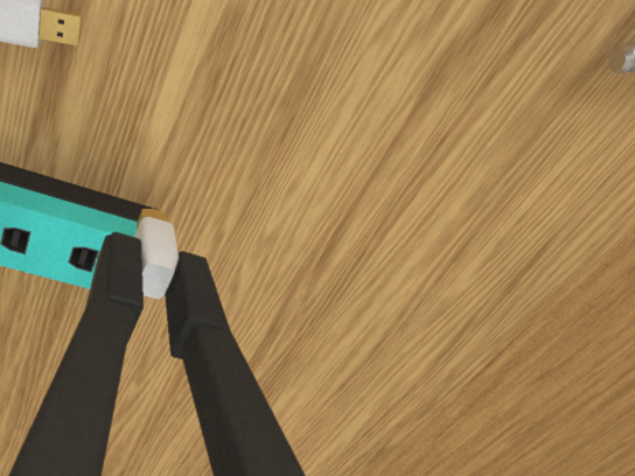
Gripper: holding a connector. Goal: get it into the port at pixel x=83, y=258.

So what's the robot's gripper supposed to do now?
Move the connector 21.3 mm left and 20.0 mm away from the camera. Then guide it straight in.
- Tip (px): [150, 219]
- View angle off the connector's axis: 28°
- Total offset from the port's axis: 29.2 mm
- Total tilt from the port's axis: 2°
